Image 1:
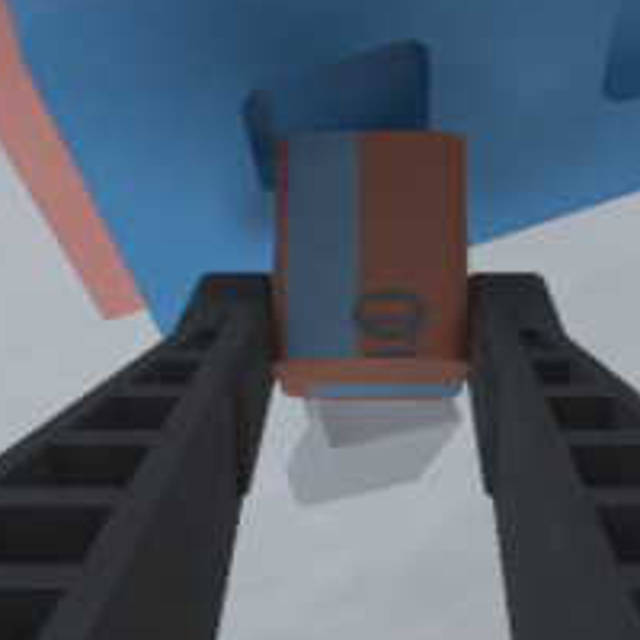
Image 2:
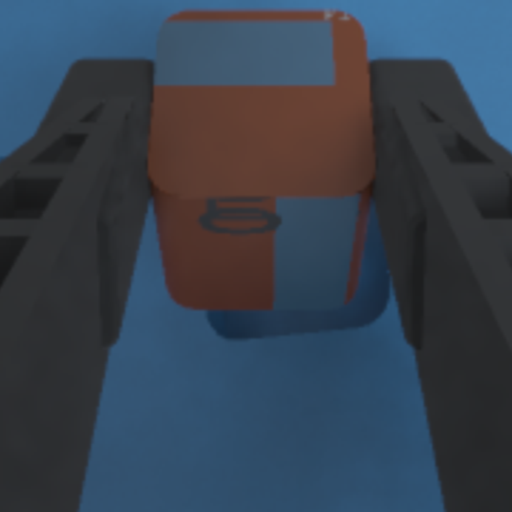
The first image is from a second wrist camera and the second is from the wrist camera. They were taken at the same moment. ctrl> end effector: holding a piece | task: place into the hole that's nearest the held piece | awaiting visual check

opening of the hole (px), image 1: [341, 121]
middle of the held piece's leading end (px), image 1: [372, 168]
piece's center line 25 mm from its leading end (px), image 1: [371, 360]
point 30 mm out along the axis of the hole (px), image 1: [421, 316]
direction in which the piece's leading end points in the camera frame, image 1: [0.00, -0.97, 0.24]
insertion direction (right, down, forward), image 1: [-0.34, -0.85, 0.40]
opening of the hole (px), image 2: [292, 234]
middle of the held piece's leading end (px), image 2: [261, 218]
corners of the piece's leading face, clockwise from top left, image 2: [174, 136], [348, 136], [359, 310], [163, 310]
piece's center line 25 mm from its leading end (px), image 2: [261, 109]
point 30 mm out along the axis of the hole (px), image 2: [204, 163]
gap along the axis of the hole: 8 mm
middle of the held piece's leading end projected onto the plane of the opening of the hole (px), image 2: [282, 234]
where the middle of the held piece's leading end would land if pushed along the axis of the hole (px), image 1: [351, 118]

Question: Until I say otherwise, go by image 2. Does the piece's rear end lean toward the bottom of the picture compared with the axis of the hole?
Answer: no

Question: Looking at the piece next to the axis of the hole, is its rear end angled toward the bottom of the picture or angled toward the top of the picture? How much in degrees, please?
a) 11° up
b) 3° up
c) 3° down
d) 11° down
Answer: a

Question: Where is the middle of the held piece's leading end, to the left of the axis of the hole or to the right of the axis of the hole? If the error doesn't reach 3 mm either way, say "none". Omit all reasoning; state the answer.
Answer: none

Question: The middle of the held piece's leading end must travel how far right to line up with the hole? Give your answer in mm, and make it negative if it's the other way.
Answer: 1

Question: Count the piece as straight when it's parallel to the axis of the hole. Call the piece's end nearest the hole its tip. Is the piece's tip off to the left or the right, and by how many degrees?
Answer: The left, 19°

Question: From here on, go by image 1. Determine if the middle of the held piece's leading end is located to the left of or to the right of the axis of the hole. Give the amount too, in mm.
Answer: right, 1 mm

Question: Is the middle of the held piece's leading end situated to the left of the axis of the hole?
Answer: no
